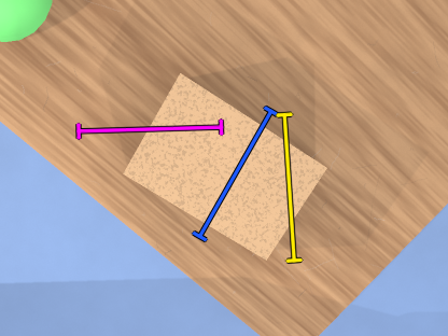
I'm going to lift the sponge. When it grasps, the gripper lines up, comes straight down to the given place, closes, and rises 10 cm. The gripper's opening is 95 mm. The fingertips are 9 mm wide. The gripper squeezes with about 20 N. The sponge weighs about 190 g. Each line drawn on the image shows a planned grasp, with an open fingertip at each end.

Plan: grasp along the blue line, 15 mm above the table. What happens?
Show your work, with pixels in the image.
Open fingertips: [199, 236] and [271, 111]
Way in: clear.
The fingers overlap it by 16 mm from their tips.
Width at the pads: 70 mm
Once gripped, the pads press on it head-on.
Weight: about 190 g
Center of mass: [223, 169], 8 mm horizontally from the middle of where it's gripped
The pads can hold that.
Answer: It's held firmly, and lifts cleanly.
